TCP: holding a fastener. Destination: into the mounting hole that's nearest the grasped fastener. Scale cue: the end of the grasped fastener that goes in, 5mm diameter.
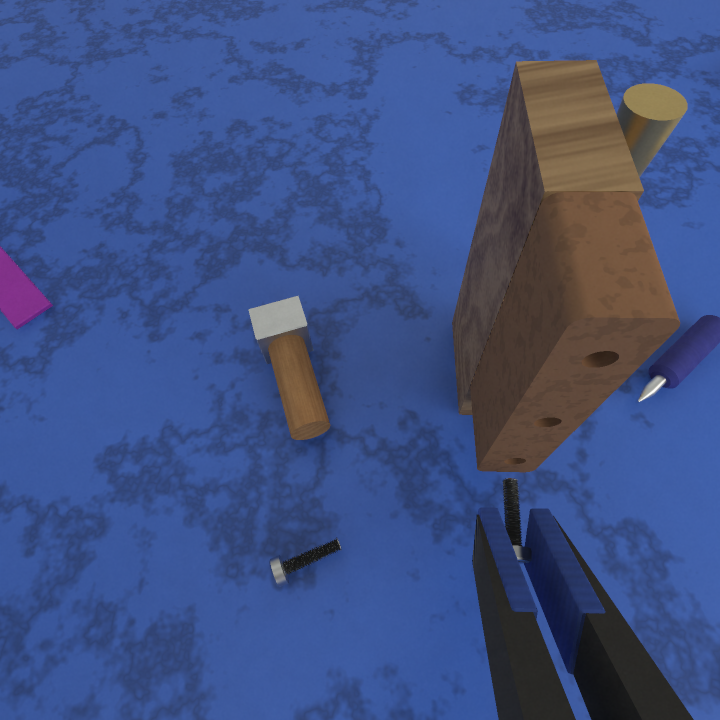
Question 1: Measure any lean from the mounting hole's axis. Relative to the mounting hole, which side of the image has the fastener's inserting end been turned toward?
Right
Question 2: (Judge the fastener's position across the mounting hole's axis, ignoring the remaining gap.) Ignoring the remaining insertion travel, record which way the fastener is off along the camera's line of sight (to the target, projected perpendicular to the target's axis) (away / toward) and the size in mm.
Away, 7.6 mm
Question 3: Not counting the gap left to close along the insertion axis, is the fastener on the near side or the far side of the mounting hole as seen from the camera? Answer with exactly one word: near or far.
far
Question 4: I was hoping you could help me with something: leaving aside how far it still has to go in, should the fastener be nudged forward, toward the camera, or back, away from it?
forward
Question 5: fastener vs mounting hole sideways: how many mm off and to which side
2.1 mm, left
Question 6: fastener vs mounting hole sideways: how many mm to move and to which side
2.1 mm, right
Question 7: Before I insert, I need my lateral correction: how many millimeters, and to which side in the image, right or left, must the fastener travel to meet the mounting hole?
2.1 mm, right
